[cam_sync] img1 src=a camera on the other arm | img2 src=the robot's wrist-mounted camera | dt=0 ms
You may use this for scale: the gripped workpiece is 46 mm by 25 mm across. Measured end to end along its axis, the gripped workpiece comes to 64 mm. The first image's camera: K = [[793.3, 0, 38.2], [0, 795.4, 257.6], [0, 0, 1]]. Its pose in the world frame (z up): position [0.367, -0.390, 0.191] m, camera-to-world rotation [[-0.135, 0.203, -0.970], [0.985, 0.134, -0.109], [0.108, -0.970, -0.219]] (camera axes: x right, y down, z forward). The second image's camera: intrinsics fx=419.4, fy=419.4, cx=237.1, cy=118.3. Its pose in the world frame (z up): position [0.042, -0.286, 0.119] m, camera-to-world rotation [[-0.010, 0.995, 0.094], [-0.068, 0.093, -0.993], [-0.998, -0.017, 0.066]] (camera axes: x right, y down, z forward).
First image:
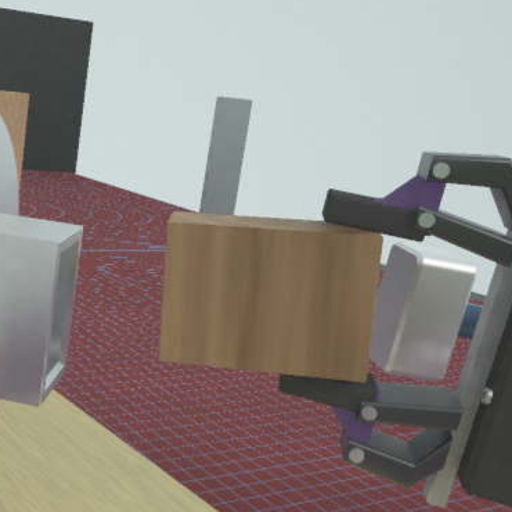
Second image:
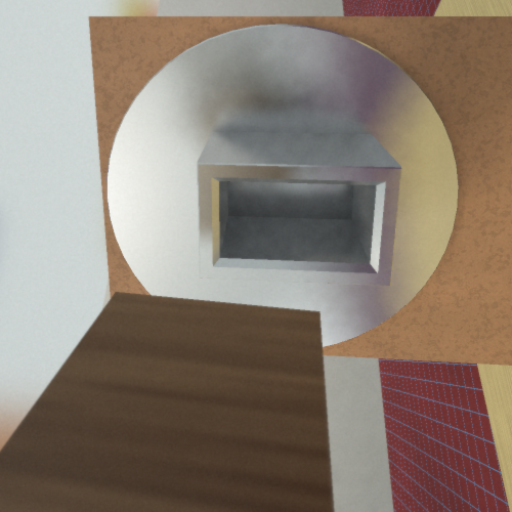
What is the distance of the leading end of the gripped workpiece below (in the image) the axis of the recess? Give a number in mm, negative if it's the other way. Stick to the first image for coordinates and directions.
-16.4
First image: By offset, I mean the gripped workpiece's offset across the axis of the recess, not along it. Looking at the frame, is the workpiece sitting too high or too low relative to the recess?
Too high
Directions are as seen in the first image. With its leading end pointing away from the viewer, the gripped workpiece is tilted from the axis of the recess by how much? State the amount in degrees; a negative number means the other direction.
-1
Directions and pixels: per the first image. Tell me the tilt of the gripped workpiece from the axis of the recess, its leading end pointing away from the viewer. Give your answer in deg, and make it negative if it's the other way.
-1
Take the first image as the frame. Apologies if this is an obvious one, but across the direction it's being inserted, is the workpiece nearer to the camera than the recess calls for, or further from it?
nearer
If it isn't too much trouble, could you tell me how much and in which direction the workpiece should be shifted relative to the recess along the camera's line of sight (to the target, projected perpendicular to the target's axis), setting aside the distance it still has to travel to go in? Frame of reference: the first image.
17.3 mm away from the camera
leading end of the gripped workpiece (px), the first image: (165, 283)
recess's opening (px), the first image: (62, 313)
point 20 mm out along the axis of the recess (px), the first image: (115, 322)
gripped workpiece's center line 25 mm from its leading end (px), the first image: (242, 290)
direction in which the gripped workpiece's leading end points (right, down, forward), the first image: [-0.97, -0.08, 0.22]
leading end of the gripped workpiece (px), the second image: (214, 349)
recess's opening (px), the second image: (295, 226)
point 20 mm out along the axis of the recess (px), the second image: (301, 263)
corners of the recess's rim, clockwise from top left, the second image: (218, 183), (378, 188), (371, 267), (219, 261)
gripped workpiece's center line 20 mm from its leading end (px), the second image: (192, 429)
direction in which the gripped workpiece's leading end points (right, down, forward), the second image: [0.15, -0.19, 0.97]
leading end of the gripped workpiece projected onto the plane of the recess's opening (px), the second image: (229, 260)
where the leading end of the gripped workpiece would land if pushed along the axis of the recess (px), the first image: (60, 266)
